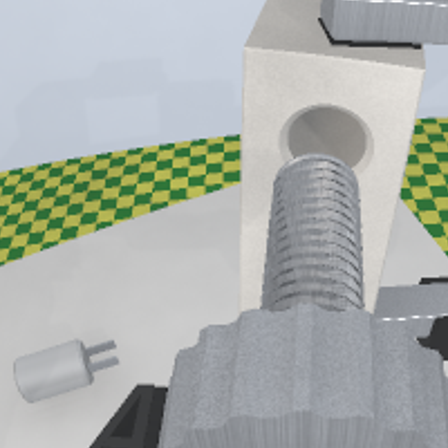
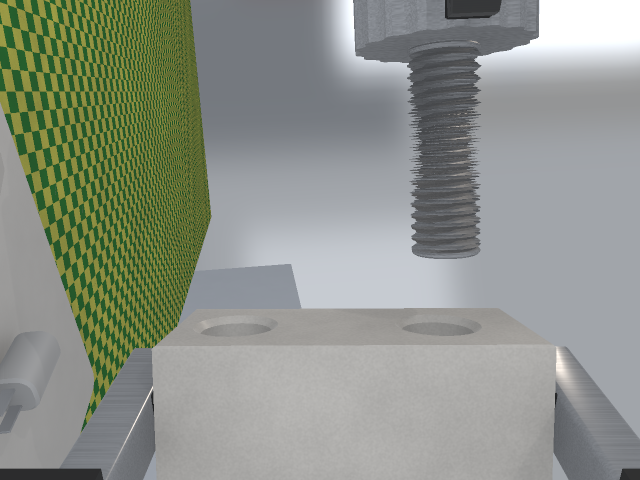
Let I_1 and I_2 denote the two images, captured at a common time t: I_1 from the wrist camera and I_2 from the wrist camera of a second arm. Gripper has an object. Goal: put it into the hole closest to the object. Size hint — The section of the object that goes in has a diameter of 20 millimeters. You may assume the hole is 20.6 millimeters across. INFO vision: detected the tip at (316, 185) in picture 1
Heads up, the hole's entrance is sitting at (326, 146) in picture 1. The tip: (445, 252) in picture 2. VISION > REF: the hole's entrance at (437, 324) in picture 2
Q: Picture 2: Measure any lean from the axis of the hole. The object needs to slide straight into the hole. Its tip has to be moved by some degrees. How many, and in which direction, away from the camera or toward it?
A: 5 degrees, toward the camera.

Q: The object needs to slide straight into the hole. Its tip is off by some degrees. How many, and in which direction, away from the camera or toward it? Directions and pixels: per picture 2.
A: 5 degrees, away from the camera.

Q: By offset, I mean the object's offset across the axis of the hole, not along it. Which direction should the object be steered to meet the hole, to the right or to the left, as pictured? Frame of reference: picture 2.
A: It should be steered to the left.

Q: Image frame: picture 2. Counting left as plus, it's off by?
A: -2.0 mm

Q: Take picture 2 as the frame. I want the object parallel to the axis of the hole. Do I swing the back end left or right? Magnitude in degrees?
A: 1° right

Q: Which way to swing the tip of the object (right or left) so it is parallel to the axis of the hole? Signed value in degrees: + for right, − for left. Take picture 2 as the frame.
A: -1

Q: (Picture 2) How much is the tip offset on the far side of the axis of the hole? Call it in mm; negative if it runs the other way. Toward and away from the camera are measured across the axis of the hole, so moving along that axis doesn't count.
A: +1.3
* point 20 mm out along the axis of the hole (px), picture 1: (319, 191)
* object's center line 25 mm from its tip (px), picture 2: (444, 165)
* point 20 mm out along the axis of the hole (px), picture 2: (438, 256)
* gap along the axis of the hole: 20.9 mm
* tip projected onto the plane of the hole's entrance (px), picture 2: (444, 323)
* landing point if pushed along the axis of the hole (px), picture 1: (323, 138)
